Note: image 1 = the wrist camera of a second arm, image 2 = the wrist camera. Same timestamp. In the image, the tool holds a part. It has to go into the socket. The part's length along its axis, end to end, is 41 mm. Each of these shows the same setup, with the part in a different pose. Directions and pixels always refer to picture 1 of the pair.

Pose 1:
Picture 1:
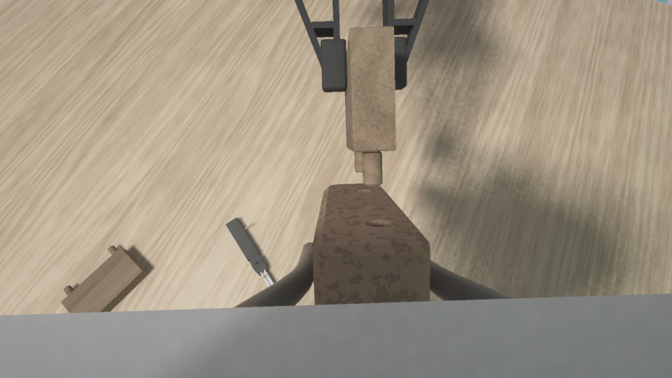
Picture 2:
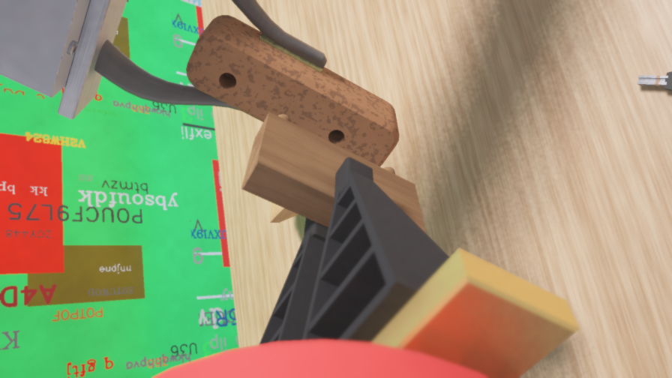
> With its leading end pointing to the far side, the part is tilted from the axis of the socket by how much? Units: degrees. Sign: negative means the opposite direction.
-1
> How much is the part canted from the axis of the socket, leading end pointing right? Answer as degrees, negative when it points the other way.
0
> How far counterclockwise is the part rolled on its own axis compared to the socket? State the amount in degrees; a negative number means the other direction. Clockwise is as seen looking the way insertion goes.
0
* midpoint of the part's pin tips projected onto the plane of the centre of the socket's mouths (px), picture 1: (366, 190)

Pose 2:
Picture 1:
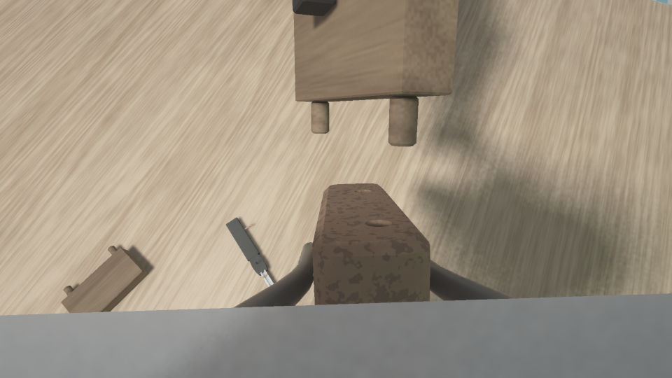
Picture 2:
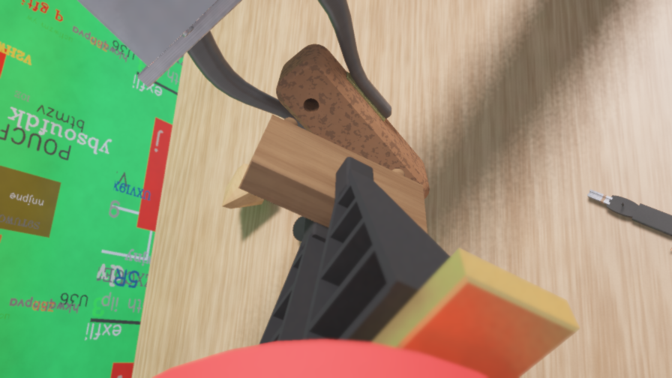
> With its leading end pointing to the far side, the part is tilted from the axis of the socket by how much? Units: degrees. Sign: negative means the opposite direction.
3
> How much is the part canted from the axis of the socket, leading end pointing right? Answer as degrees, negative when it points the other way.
-2
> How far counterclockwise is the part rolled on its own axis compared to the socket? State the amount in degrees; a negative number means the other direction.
25
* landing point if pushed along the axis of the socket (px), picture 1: (354, 209)

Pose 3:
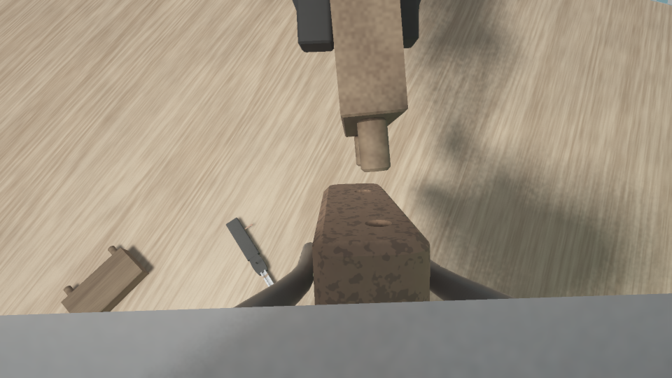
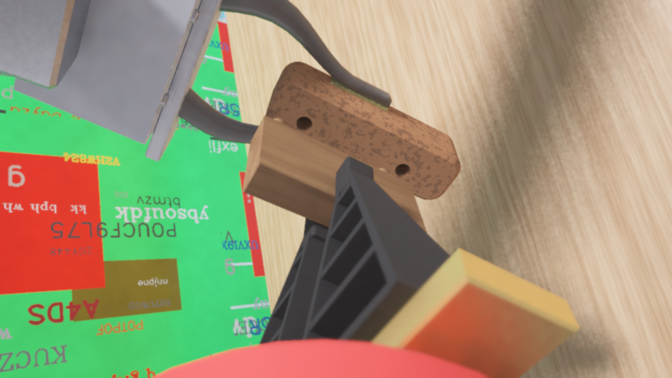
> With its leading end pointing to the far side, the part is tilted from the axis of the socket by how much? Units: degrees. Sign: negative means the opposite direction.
-4
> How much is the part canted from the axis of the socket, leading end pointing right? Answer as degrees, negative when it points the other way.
4
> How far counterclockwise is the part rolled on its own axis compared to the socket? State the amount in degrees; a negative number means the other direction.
-2
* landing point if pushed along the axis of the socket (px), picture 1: (370, 211)
